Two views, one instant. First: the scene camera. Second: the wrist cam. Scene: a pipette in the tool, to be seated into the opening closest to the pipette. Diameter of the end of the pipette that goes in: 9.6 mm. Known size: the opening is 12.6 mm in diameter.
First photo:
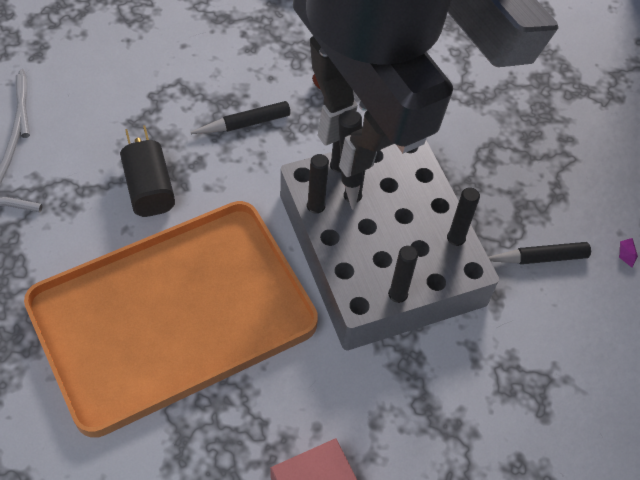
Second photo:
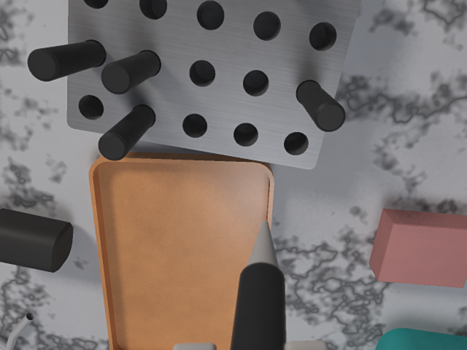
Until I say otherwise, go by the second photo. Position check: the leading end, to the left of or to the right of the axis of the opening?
Right
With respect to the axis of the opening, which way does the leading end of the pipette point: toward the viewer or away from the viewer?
Toward
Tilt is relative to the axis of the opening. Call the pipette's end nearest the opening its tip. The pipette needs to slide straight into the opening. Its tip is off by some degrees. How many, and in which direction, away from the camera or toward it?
3 degrees, toward the camera.
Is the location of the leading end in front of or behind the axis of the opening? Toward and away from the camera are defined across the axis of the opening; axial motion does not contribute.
Behind
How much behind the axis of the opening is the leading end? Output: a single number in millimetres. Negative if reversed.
5.0
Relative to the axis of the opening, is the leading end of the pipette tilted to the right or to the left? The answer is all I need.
Right
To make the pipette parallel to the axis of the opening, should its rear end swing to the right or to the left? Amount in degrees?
Right, 5°
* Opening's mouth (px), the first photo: (344, 270)
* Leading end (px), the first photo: (353, 208)
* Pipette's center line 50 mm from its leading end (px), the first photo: (351, 150)
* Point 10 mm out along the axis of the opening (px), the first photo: (345, 262)
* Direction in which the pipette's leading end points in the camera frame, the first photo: [0.05, 0.55, 0.83]
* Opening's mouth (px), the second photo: (245, 134)
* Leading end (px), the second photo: (265, 223)
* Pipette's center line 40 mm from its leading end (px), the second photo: (259, 323)
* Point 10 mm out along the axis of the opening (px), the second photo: (246, 140)
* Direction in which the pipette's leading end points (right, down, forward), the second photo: [0.10, -0.44, 0.89]
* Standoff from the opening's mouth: 82.1 mm
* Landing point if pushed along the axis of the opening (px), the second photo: (256, 143)
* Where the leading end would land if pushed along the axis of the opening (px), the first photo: (342, 280)
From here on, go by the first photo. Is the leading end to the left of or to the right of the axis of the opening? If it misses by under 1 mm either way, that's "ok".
ok
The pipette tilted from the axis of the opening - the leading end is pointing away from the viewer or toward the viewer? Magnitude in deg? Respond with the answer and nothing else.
Toward, 1°
